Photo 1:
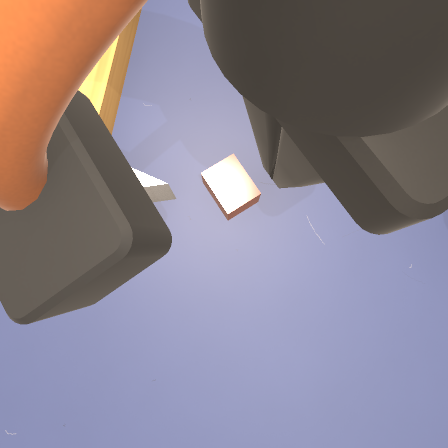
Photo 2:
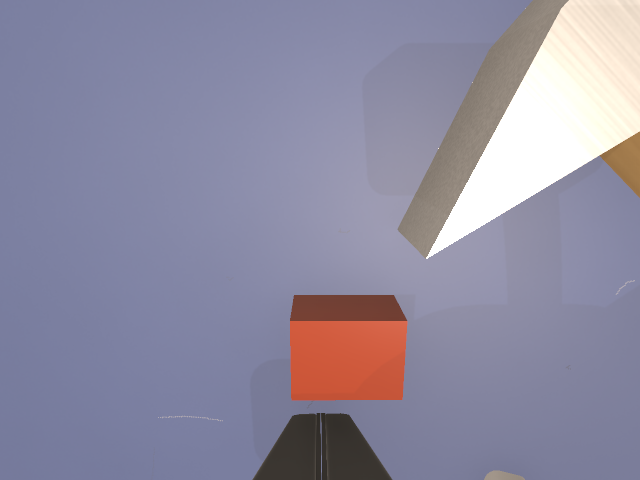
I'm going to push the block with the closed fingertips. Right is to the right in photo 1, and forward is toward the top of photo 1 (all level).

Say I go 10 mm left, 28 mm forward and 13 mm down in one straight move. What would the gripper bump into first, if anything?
The table
